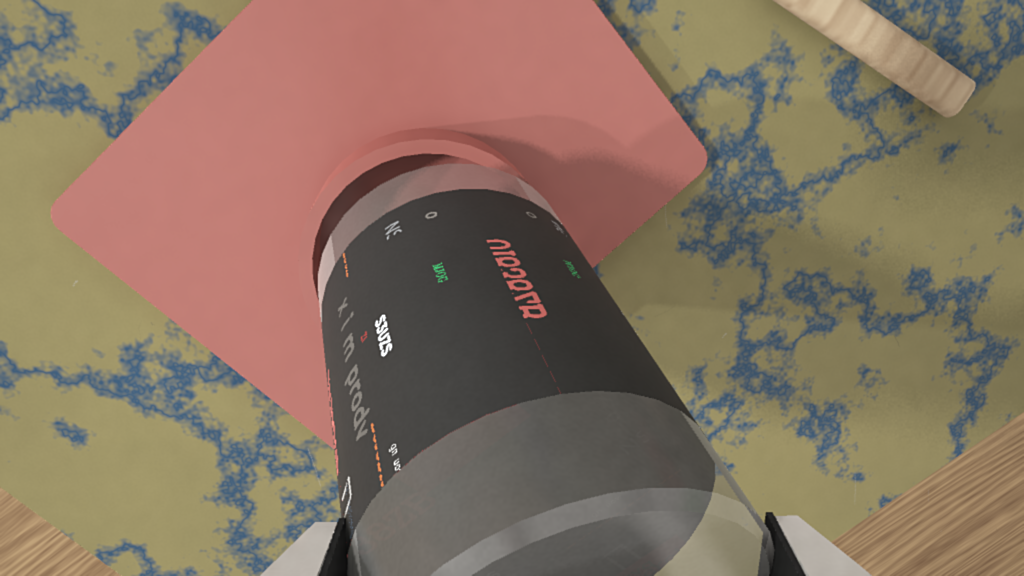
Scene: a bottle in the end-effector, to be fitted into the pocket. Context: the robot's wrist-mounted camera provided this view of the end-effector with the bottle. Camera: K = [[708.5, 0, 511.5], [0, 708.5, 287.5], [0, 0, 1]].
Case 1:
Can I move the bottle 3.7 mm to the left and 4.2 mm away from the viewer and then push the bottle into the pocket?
No. Swing the bottle's rear end 6° to the left and 15° toward the viewer, pivoting on its leading end. Then make that move, and push it straight in.

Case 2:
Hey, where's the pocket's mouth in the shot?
(431, 269)

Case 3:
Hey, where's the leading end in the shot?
(446, 275)

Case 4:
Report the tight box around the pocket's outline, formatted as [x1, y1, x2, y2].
[312, 154, 544, 372]

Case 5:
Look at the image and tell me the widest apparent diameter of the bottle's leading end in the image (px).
234

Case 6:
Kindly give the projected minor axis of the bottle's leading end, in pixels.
191

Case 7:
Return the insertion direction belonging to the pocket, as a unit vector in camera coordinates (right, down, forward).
[-0.14, -0.34, 0.93]

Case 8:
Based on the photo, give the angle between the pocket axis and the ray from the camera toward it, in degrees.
19

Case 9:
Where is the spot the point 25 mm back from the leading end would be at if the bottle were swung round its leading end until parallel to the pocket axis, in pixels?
(452, 311)

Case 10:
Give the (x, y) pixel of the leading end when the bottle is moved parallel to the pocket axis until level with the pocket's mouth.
(442, 253)

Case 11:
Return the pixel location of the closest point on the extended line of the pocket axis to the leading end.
(434, 292)
